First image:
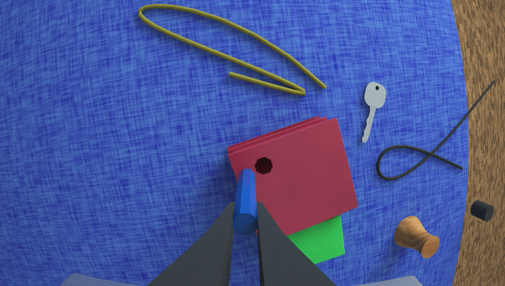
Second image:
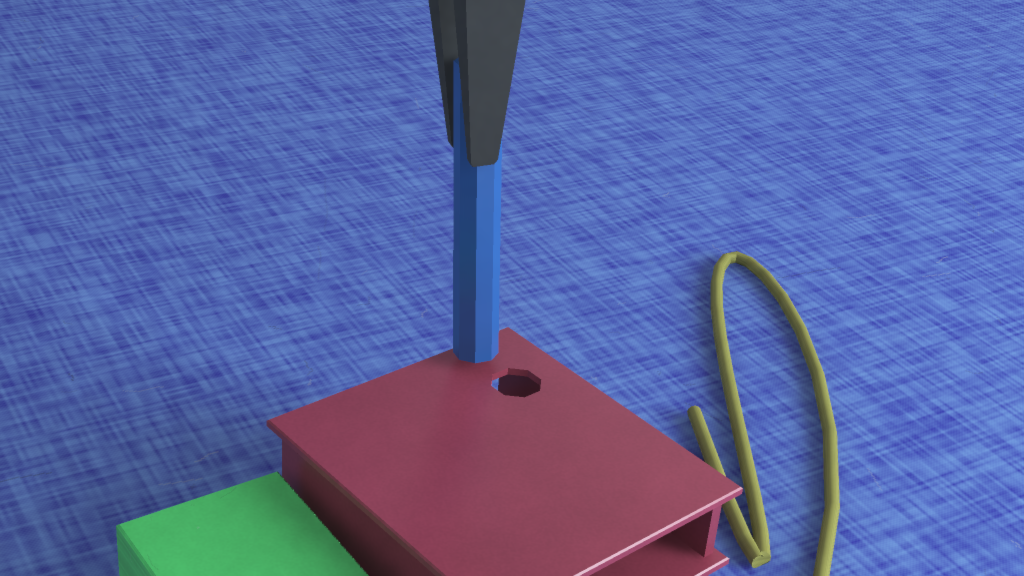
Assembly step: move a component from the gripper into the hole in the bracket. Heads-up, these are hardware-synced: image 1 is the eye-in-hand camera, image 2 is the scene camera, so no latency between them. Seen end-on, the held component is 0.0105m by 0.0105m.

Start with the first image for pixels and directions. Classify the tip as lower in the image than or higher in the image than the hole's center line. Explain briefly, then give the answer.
Tip at [246, 176], hole at [263, 166]
Gap along the axis ≈ 2.4 mm
Pushed straight in, it lands at [246, 175]
Its miss has a component of 8.8 px down in the image
Scale that way ≈ 1.4 px/mm
Offset = 8.8 / 1.4 = 6.3 mm
Answer: lower
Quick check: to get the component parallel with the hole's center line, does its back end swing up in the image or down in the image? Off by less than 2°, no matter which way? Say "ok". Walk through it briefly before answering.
Tip at [246, 176]
50 mm back along its center line: [245, 202]
If it were straight, that would be at [255, 200]
The difference has a component of 2.2 px down in the image
At about 1.83 px/mm, that's 2.2 / 1.83 = 1.2 mm
Its back end leans asin(1.2 / 50) = 1° that way, so its tip points up in the image
Answer: ok
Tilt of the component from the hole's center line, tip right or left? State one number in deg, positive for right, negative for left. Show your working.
Tip at [246, 176]
50 mm back along its center line: [245, 202]
If it were straight, that would be at [255, 200]
The difference has a component of 9.1 px left
At about 1.95 px/mm, that's 9.1 / 1.95 = 4.7 mm
Its back end leans asin(4.7 / 50) = 5° that way, so its tip points right
Answer: +5
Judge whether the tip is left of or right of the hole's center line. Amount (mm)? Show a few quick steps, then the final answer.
Tip at [246, 176], hole at [263, 166]
Gap along the axis ≈ 2.4 mm
Pushed straight in, it lands at [246, 175]
Its miss has a component of 17.2 px left
Scale that way ≈ 1.43 px/mm
Offset = 17.2 / 1.43 = 12.0 mm
Answer: left, 12.0 mm
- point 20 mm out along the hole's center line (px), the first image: [268, 172]
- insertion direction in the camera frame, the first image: [-0.12, -0.12, 0.99]
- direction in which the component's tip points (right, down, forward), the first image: [-0.03, -0.14, 0.99]
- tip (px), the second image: [475, 352]
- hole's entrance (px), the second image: [516, 382]
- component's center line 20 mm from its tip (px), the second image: [476, 280]
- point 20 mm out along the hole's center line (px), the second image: [522, 313]
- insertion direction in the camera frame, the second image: [-0.08, 0.86, 0.51]
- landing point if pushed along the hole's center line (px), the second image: [475, 360]
